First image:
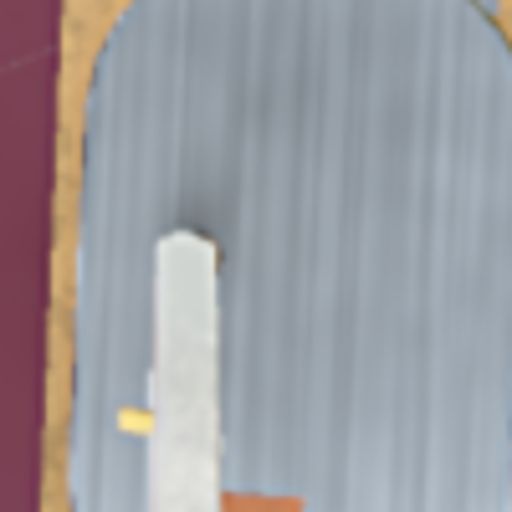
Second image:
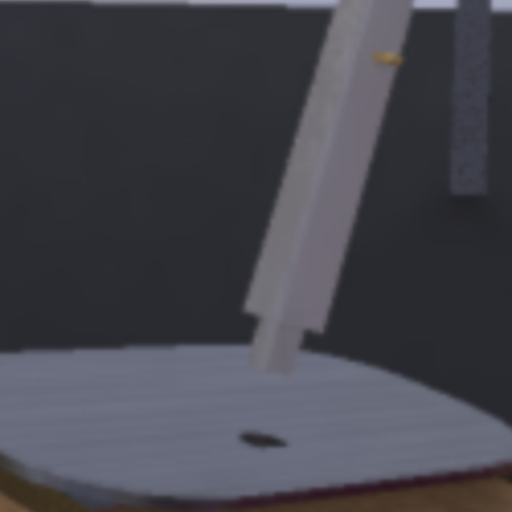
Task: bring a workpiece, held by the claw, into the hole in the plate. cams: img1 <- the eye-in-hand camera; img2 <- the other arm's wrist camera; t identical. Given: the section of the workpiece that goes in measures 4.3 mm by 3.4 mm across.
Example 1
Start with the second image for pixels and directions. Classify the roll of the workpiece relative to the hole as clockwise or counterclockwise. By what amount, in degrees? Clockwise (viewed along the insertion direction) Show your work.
Across its tip, its midline runs from (257, 366) to (281, 375)
Matched to the hole, that would run from (256, 366) to (281, 375)
So it's rolled about 2° clockwise
Answer: Clockwise, 2 deg
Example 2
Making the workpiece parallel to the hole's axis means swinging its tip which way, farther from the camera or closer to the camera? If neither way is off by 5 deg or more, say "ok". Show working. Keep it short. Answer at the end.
If it were straight, the workpiece would be seen about 76° from end-on
It's seen about 86° from end-on
Its tail end leans 86 - 76 = 10° farther from the camera, so its tip points closer to the camera
Answer: Farther
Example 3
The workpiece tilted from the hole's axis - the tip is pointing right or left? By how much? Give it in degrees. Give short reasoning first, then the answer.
Tip at (269, 370)
30 mm back along its center line: (357, 65)
If it were straight, that would be at (330, 57)
The difference has a component of 29.0 px right
At about 10.86 px/mm, that's 29.0 / 10.86 = 2.7 mm
Its tail end leans asin(2.7 / 30) = 5° that way, so its tip points left
Answer: Left, 5 deg
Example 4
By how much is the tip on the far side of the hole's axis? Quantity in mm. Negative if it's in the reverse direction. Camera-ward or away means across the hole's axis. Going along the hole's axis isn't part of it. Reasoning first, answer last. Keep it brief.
The second image: tip at (269, 370), hole at (264, 441)
The first image: tip at (183, 254), hole at (194, 259)
Let g be the gap along the axis, d the offset away from the second image's camera, and s the offset to the right in the second image
s ≈ -0.8 mm
In the second image it looks 6.6 mm out along the axis: 0.96 g + 0.28 d = 6.6
In the first image it looks -1.0 mm across the axis (right is positive): 0.78 d - 0.62 s = -1.0
Solving: g = 7.4 mm, d = -1.9 mm
Answer: -1.9
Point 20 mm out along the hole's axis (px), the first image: (184, 311)
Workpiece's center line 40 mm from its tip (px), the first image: (185, 486)
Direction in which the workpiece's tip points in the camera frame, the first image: [0.04, -0.25, 0.97]
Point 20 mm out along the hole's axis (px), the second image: (303, 240)
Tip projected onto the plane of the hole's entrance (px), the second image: (254, 445)
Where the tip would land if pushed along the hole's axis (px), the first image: (187, 237)
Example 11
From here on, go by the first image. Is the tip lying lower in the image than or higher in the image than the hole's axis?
Higher
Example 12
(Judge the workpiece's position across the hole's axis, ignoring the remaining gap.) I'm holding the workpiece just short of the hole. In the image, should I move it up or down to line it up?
down
